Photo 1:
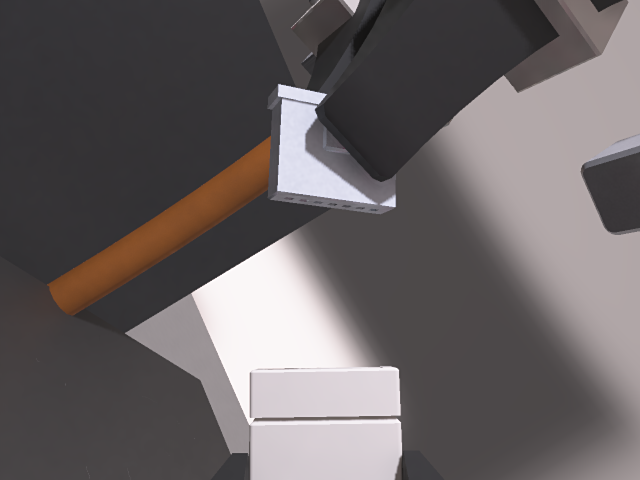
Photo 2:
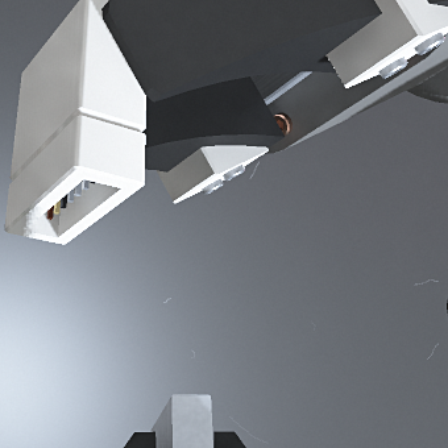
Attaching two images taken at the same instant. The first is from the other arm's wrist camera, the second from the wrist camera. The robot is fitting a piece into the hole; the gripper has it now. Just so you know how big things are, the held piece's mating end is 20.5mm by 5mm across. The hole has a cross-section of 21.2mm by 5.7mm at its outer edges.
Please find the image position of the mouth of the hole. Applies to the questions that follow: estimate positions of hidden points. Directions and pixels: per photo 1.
(324, 368)
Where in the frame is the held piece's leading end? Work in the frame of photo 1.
(332, 204)
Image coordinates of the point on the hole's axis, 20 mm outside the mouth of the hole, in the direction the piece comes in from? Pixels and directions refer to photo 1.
(322, 260)
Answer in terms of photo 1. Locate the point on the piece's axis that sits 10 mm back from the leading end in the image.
(334, 145)
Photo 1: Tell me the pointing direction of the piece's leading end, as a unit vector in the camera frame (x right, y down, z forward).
[-0.03, 0.98, -0.19]
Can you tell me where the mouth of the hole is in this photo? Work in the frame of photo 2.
(69, 210)
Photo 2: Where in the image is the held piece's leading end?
(178, 412)
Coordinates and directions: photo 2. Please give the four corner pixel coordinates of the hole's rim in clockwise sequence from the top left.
(23, 230), (83, 179), (121, 188), (57, 237)
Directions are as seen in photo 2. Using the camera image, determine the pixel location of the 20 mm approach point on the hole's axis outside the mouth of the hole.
(60, 350)
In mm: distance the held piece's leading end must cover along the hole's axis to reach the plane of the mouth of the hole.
27 mm
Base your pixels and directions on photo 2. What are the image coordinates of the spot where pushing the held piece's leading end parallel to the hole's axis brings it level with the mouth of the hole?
(177, 230)
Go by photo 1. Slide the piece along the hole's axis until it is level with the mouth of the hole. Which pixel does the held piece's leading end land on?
(335, 371)
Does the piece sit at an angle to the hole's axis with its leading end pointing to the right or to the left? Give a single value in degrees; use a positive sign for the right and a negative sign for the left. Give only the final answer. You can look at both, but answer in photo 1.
-3
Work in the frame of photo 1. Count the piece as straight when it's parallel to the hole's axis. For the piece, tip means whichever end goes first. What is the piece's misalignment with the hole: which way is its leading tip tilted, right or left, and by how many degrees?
Left, 3 degrees
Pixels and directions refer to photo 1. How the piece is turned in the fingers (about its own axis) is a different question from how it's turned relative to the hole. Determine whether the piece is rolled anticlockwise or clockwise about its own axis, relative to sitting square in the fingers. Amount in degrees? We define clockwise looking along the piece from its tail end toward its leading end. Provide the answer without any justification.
Clockwise, 9°
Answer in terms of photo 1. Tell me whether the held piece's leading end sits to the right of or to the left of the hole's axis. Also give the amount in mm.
Right, 2 mm
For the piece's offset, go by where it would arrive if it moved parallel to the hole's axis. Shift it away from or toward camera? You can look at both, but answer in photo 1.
Away
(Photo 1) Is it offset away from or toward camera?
Toward
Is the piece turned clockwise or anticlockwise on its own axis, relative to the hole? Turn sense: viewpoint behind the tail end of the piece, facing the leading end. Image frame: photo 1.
Anticlockwise
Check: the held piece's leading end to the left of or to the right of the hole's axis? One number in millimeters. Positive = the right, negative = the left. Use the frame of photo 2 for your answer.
16
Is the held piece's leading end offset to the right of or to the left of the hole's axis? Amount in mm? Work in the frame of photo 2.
Right, 16 mm
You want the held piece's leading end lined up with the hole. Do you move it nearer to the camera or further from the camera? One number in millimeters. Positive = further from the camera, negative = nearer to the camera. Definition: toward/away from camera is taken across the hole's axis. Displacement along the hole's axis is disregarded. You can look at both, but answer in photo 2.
-6
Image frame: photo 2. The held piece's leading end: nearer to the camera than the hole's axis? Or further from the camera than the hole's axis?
Further
